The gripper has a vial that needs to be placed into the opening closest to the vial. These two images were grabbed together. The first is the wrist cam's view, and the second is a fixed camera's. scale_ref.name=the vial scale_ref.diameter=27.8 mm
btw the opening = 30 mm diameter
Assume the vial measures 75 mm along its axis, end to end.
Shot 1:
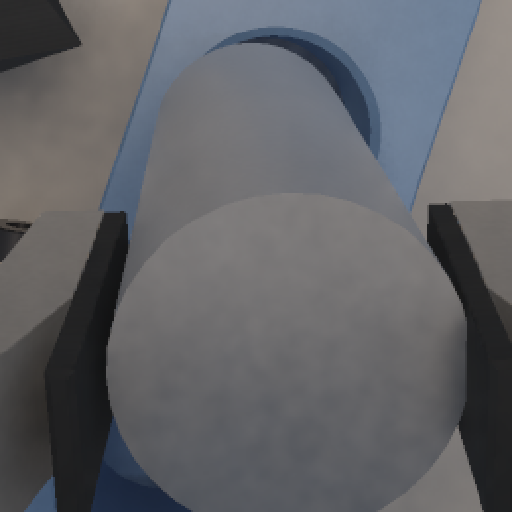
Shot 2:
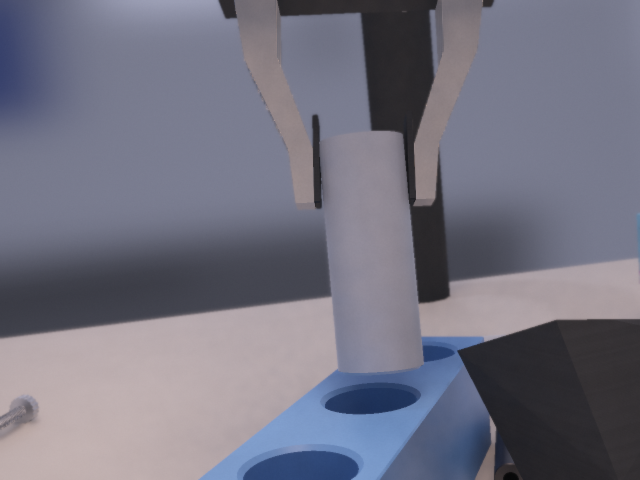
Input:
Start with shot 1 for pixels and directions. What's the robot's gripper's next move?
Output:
Swing the vial's tail end 9° toward the top of the picture, pivoting on its tip. Shift the vial 4.3 mm to the right. Then push it straight in.
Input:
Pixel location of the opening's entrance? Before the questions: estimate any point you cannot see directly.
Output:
(275, 132)
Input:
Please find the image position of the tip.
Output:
(250, 136)
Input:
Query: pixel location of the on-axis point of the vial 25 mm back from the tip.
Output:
(258, 184)
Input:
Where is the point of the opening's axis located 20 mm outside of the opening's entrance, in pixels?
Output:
(284, 144)
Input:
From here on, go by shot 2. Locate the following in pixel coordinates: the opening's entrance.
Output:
(370, 397)
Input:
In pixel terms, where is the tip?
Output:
(381, 369)
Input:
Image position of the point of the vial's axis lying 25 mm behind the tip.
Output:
(374, 292)
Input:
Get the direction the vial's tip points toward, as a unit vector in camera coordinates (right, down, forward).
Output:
[0.09, 1.00, -0.04]
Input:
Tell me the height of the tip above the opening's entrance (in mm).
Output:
9.0
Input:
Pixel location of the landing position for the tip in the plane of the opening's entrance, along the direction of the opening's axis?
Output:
(383, 396)
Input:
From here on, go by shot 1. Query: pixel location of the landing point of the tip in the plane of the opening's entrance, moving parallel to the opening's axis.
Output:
(248, 131)
